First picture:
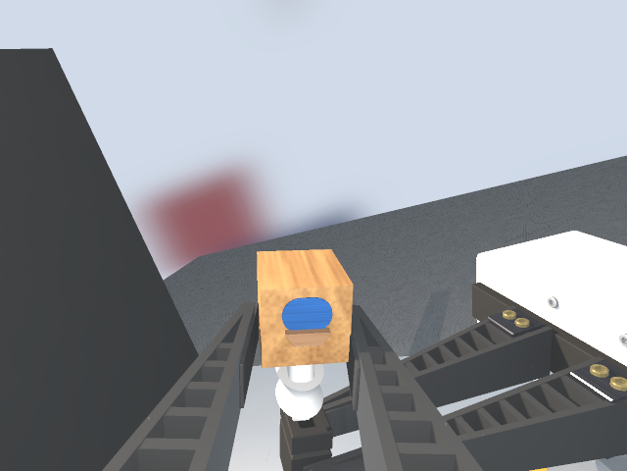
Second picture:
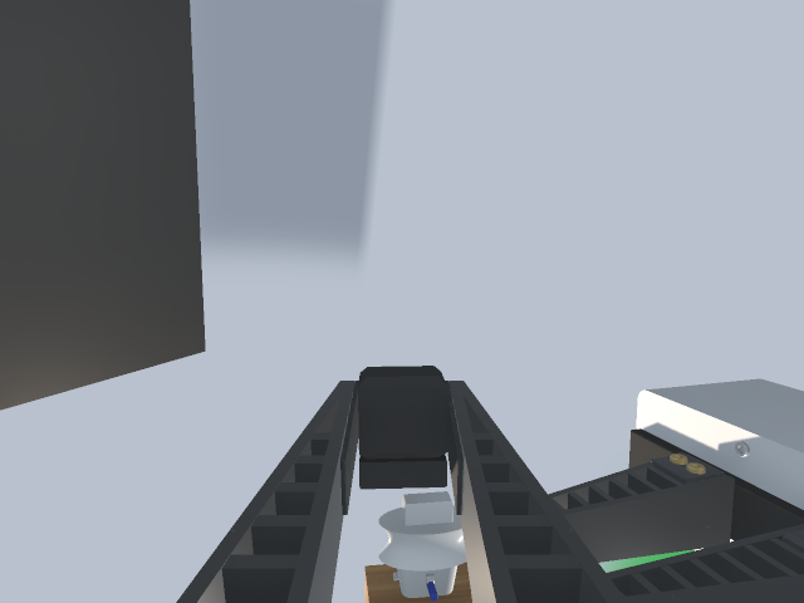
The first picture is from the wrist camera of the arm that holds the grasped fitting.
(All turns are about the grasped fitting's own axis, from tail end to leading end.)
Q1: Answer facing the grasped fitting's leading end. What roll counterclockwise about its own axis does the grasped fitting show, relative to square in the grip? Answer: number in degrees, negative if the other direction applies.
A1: -8
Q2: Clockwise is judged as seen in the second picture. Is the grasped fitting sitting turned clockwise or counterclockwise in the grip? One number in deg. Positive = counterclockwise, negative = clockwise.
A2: -8
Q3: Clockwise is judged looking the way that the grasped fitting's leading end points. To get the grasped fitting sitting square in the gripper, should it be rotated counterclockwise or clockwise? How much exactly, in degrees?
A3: 8° clockwise
